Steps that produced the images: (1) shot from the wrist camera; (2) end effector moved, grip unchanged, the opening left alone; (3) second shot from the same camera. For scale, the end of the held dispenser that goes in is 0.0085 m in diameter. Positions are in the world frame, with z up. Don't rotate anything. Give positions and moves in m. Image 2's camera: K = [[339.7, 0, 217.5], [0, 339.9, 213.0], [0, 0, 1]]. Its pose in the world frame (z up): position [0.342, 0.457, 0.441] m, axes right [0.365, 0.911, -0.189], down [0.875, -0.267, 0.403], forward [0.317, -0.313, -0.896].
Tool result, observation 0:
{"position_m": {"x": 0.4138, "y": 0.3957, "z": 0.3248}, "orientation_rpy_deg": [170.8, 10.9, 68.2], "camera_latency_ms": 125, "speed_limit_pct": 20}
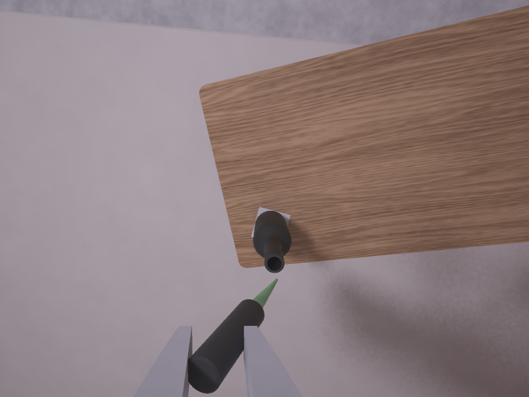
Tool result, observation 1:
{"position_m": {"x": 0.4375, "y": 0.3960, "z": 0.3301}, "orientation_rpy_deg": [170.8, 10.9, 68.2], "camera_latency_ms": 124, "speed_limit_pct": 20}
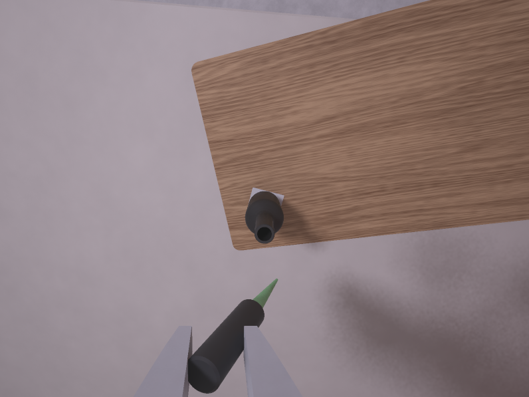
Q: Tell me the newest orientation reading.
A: [170.8, 10.9, 68.2]

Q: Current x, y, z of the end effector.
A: {"x": 0.4375, "y": 0.3960, "z": 0.3301}
